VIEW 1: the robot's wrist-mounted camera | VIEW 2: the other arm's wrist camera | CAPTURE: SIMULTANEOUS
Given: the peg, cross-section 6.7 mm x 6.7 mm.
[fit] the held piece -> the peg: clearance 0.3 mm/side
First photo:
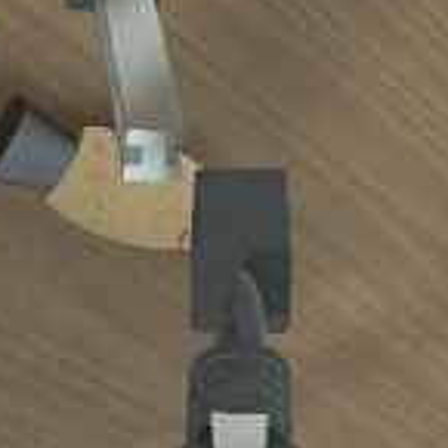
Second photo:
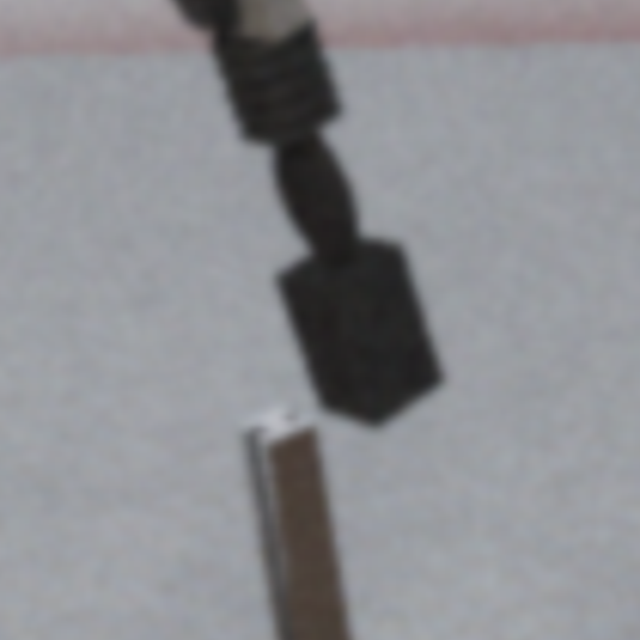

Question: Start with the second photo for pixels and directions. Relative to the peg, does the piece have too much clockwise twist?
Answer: No.

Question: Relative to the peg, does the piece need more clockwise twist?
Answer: Yes.

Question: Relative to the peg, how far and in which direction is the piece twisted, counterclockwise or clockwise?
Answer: It's twisted 7° counterclockwise.

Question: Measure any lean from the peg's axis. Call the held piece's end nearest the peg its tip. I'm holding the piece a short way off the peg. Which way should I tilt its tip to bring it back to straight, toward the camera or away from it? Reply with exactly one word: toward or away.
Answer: toward

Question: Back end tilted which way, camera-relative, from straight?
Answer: Toward the camera.

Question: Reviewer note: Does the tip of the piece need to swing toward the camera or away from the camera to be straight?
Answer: The tip needs to swing 4° toward the camera.

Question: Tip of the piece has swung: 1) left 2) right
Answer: 2

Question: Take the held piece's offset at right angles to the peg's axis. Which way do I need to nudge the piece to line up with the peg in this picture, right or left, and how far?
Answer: Left, 12.4 mm

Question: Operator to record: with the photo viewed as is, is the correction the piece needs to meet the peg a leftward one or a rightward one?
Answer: Leftward
